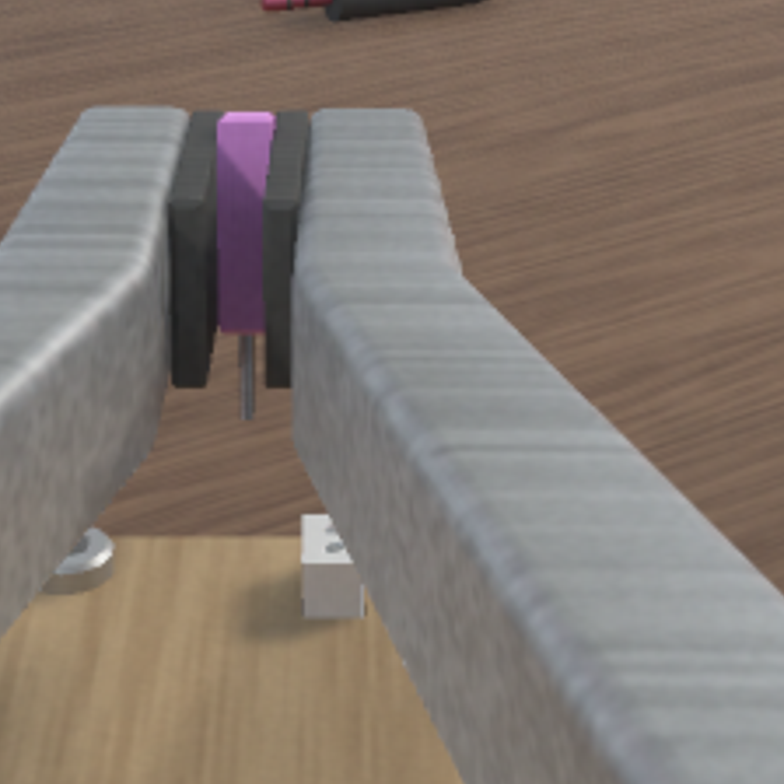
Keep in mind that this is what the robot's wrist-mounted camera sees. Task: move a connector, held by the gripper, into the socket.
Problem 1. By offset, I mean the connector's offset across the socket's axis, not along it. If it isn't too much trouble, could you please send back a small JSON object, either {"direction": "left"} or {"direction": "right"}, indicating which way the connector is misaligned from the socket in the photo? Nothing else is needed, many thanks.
{"direction": "left"}
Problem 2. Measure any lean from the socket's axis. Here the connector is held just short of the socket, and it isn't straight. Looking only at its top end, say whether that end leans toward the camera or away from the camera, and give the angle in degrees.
Away from the camera, 15.0°
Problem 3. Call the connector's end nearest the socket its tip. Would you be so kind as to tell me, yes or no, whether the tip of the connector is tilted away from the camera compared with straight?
No
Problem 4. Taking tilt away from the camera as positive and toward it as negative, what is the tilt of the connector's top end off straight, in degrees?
+15.0°
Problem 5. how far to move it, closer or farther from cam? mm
farther, 2.4 mm
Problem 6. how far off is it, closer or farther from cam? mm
closer, 2.4 mm
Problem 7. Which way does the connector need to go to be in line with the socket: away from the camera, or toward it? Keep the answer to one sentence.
It needs to go away from the camera.
